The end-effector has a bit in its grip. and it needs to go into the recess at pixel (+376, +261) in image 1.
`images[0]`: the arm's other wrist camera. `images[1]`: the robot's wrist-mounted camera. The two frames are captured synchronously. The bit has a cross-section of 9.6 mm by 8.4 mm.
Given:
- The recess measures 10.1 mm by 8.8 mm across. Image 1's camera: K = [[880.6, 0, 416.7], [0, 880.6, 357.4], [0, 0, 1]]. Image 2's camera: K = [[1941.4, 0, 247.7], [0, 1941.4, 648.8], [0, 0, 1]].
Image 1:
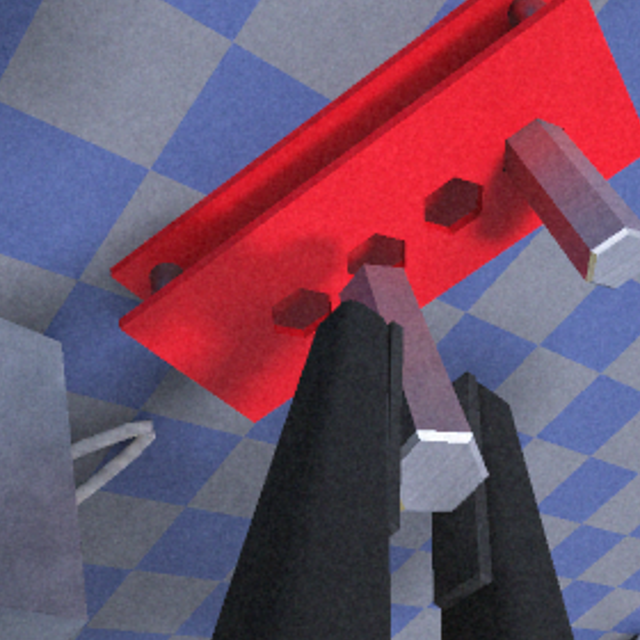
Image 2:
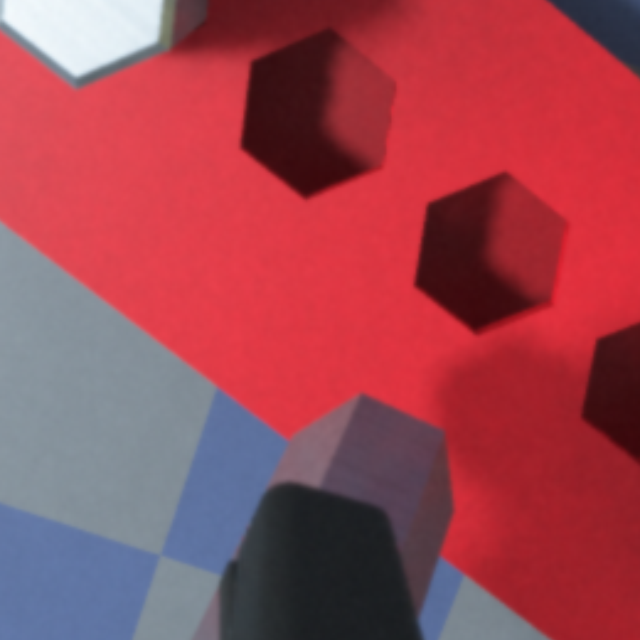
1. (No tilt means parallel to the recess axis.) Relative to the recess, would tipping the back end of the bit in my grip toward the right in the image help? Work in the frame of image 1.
Yes
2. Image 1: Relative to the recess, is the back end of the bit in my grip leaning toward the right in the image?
No
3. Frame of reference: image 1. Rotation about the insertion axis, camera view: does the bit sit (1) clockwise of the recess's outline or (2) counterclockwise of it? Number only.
2
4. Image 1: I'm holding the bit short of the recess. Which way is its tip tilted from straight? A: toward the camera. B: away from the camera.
B
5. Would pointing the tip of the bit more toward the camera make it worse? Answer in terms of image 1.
No
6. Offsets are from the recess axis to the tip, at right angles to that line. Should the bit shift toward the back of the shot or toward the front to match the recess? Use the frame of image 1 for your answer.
Toward the back
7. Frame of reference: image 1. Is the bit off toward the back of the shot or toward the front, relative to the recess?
Toward the front
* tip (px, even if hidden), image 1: (377, 295)
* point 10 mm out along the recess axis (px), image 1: (398, 305)
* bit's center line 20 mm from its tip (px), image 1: (404, 377)
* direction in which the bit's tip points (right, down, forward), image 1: [-0.17, -0.48, 0.86]
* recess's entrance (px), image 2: (491, 254)
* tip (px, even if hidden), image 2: (375, 467)
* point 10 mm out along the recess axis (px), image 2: (505, 283)
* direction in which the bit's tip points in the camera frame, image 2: [0.25, -0.56, 0.79]
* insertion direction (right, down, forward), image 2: [0.04, -0.35, 0.93]
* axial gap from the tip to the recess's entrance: 0.0179 m
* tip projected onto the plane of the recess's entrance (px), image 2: (368, 391)
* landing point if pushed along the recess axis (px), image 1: (337, 211)
